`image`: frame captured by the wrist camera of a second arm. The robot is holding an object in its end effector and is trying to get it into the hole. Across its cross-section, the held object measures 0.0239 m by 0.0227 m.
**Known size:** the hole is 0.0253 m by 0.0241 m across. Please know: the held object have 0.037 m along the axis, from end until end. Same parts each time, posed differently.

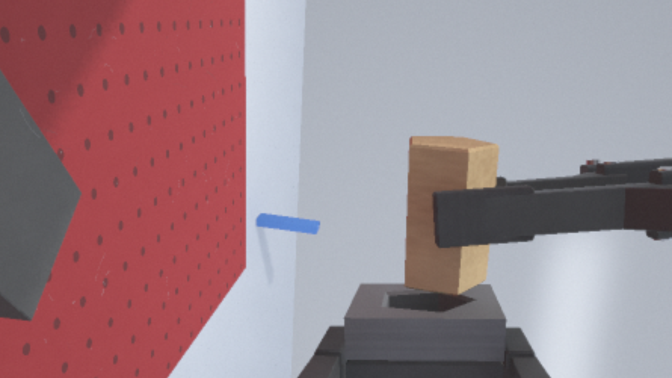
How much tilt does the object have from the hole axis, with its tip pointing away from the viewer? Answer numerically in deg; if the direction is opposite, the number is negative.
8
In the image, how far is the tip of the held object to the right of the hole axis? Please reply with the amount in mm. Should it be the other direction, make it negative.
4
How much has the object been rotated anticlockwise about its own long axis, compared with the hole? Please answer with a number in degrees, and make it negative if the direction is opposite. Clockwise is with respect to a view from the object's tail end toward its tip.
2
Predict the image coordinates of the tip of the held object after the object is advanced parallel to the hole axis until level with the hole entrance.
[440, 299]

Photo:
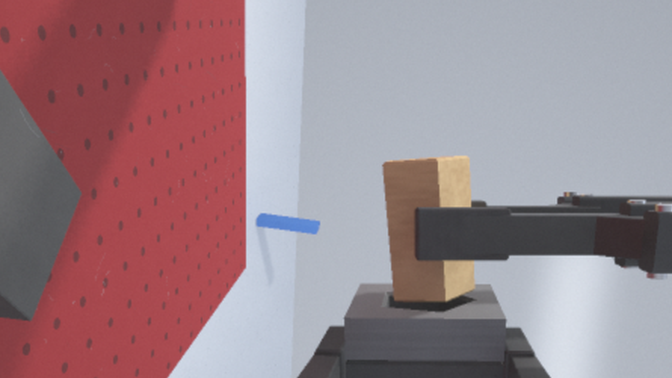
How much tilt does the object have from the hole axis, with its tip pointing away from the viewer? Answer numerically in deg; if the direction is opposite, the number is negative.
0
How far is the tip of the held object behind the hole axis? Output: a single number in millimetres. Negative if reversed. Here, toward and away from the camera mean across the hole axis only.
3
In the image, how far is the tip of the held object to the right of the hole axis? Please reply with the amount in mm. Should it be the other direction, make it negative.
2
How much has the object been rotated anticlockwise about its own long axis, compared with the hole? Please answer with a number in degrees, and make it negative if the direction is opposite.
0
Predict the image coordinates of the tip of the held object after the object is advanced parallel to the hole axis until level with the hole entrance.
[430, 296]

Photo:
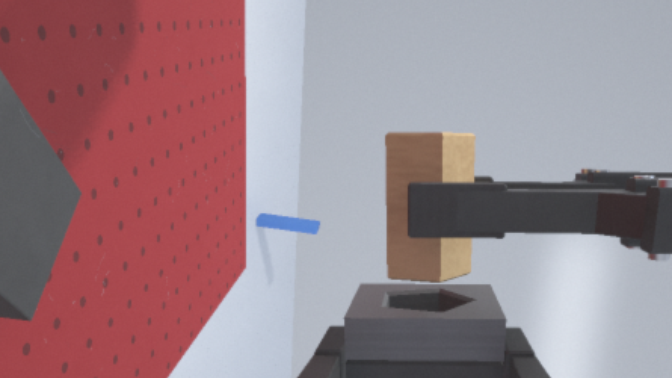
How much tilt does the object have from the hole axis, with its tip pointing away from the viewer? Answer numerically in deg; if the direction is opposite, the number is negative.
0
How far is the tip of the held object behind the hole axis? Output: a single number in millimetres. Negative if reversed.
0
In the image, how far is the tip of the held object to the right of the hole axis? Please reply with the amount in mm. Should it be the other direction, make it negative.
0
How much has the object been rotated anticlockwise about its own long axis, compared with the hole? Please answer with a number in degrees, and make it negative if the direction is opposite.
0
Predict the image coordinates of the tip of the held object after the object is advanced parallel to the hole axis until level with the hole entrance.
[425, 299]

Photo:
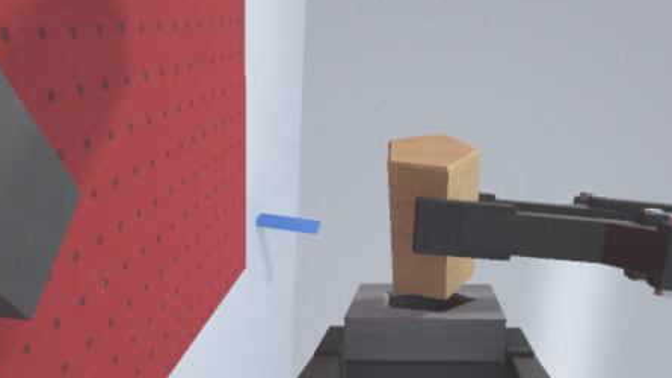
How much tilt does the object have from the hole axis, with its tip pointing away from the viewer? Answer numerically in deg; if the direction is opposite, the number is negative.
20
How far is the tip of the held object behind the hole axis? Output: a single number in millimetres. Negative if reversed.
3
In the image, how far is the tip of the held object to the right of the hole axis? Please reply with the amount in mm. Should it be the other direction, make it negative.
1
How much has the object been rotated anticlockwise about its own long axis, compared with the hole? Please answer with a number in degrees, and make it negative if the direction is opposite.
2
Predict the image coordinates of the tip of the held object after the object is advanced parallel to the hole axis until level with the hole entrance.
[429, 296]

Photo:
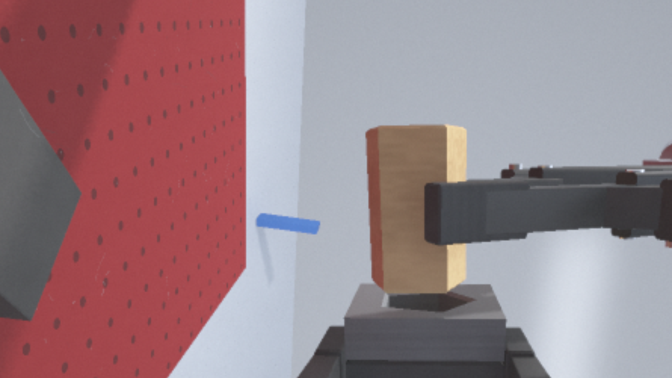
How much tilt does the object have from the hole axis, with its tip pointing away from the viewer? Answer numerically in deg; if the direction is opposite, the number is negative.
-1
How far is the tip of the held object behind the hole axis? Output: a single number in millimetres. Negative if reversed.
-18
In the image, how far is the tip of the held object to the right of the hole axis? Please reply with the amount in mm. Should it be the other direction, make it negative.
-2
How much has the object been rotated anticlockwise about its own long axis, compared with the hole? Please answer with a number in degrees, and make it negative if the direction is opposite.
16
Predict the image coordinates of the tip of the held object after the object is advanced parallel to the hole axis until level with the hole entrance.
[417, 316]

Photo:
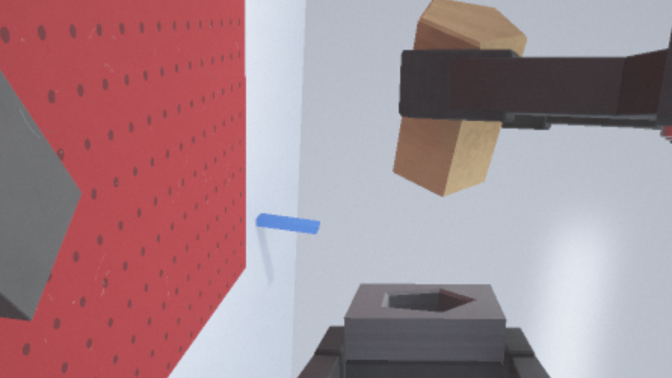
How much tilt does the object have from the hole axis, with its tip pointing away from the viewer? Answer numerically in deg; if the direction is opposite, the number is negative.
29
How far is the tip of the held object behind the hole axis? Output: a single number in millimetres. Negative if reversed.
-3
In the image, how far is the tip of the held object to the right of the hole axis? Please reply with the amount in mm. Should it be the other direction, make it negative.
3
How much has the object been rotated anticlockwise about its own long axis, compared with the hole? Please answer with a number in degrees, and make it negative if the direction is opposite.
-9
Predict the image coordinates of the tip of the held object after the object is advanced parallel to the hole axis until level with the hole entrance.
[435, 301]

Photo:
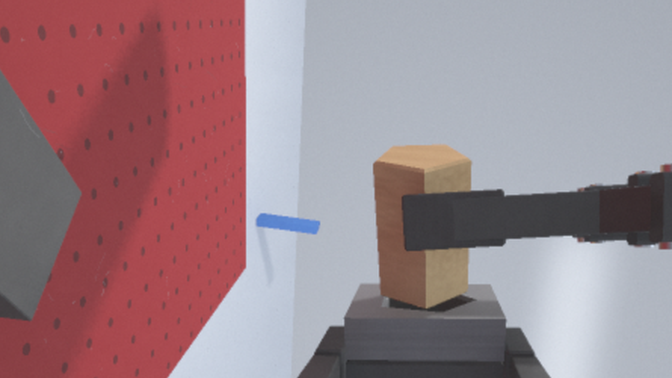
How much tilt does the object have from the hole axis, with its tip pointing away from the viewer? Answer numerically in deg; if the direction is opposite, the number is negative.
14
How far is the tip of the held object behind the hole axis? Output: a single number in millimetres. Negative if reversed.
0
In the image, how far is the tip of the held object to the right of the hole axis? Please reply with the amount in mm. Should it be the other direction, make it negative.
-1
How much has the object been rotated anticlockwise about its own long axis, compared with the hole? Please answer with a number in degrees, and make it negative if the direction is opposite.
-14
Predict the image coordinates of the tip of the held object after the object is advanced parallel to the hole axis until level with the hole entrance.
[423, 299]

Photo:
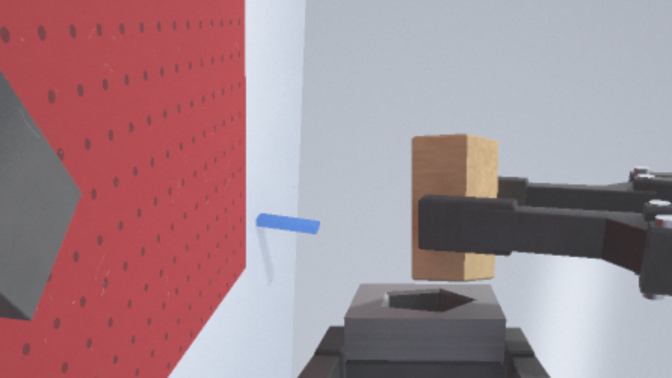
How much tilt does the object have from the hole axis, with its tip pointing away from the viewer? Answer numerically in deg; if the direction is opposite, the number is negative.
-8
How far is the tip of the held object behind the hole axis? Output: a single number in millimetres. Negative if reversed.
1
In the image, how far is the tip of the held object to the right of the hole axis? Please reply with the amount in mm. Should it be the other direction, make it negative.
7
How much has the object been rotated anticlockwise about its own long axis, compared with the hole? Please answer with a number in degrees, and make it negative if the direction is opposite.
-2
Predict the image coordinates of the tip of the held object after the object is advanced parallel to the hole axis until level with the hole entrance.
[448, 299]
